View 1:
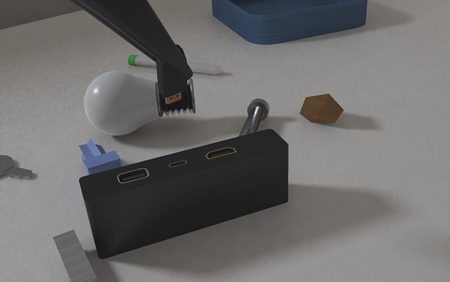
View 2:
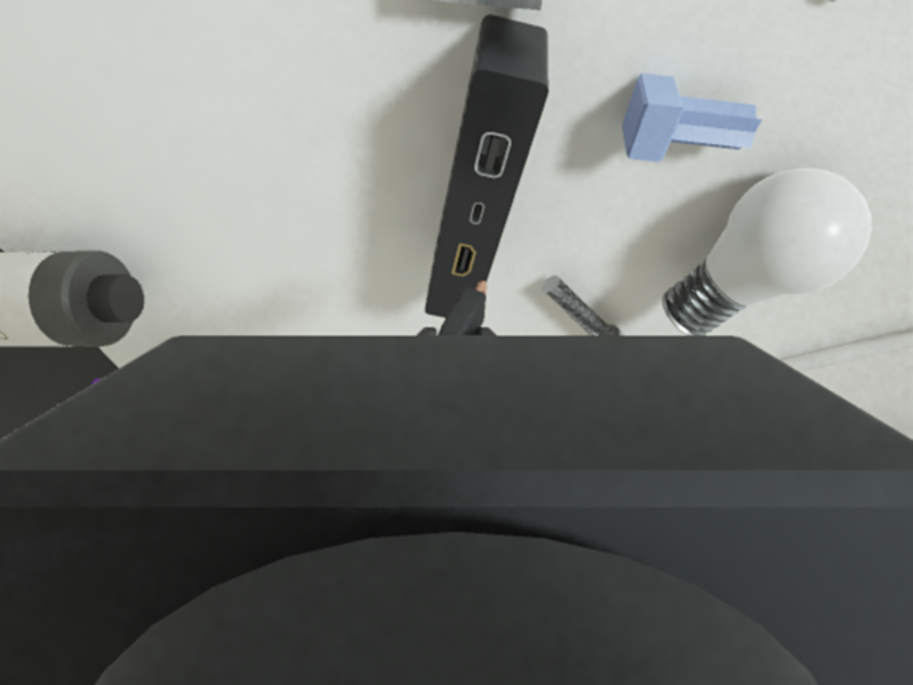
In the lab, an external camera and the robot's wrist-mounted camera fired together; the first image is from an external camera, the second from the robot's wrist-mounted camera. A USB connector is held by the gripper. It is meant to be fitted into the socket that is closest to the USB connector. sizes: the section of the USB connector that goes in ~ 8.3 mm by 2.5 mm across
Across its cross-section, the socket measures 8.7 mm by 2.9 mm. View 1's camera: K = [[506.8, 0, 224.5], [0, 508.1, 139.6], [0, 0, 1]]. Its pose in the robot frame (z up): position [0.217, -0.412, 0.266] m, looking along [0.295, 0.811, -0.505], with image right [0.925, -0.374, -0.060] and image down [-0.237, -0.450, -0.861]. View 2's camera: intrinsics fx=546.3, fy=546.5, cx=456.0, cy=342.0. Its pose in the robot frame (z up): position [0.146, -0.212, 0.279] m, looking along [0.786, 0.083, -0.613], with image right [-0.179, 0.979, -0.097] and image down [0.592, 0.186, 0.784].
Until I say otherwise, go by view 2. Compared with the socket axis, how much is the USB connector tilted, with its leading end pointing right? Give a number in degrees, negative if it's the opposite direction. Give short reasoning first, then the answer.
Leading end at (483, 290)
20 mm back along its center line: (458, 332)
If it were straight, that would be at (478, 339)
The difference has a component of 20.8 px left
At about 3.39 px/mm, that's 20.8 / 3.39 = 6.1 mm
Its back end leans asin(6.1 / 20) = 18° that way, so its leading end points right
Answer: 18
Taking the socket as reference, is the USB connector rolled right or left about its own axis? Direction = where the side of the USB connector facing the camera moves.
left
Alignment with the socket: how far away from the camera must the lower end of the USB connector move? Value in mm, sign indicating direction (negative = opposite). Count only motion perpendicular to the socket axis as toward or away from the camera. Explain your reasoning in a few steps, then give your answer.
View 2: leading end at (483, 290), socket at (477, 213)
View 1: leading end at (173, 100), socket at (177, 163)
Let g be the gap along the axis, d the offset away from view 2's camera, and s the offset to the right in view 2
s ≈ 4.7 mm
In view 2 it looks 23.4 mm out along the axis: 0.63 g + 0.78 d - 0.01 s = 23.4
In view 1 it looks 1.7 mm across the axis (right is positive): 0.93 d - 0.36 s = 1.7
Solving: g = 32.7 mm, d = 3.6 mm
Answer: -3.6
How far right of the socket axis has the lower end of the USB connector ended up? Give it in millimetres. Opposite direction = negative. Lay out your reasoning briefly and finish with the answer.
Leading end at (483, 290), socket at (477, 213)
Gap along the axis ≈ 33.0 mm
Pushed straight in, it lands at (489, 222)
Its miss has a component of 13.4 px right
Scale that way ≈ 2.84 px/mm
Offset = 13.4 / 2.84 = 4.7 mm
Answer: 4.7
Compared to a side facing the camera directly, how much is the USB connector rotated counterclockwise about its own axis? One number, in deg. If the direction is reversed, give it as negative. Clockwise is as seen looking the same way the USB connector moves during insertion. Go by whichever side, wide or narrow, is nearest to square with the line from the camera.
19
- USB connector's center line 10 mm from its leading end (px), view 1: (172, 85)
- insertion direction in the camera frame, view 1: [0.06, 0.86, 0.50]
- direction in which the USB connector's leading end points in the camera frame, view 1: [-0.04, 0.67, 0.74]
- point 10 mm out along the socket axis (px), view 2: (474, 232)
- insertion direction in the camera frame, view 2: [0.10, -0.78, 0.61]
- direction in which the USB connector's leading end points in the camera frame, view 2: [0.39, -0.67, 0.63]
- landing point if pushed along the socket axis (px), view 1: (180, 157)
